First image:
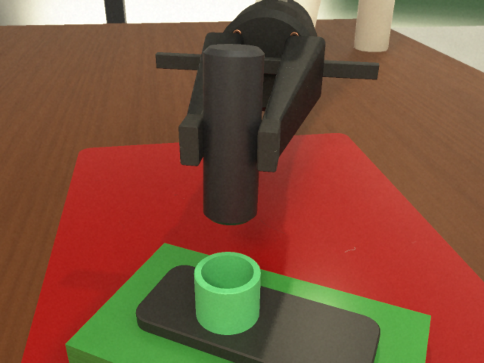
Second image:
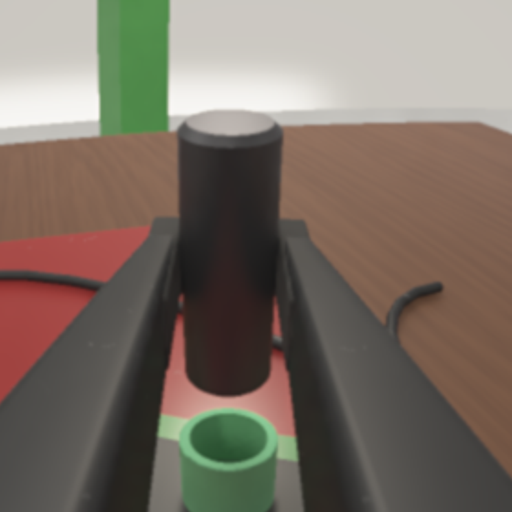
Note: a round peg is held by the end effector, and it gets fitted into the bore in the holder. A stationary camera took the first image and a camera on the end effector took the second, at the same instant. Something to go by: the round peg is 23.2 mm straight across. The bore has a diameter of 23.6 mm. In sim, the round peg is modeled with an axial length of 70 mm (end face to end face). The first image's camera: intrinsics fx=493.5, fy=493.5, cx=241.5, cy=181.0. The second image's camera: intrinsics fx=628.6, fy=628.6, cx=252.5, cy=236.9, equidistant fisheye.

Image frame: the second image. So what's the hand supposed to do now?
Swing the round peg's back end 6° away from the camera, pivoting on its tip. Move the round peg 0.49 cm away from the camera. Then slide it straight in.
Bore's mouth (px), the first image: (227, 271)
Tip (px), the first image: (230, 215)
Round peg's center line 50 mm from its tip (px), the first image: (232, 100)
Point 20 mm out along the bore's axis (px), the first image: (227, 234)
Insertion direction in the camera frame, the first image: [-0.01, 0.88, 0.47]
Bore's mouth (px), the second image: (228, 437)
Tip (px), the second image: (227, 373)
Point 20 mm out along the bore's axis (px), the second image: (229, 383)
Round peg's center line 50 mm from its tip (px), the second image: (229, 205)
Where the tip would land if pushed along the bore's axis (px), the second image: (227, 447)
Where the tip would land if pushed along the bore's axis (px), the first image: (230, 264)
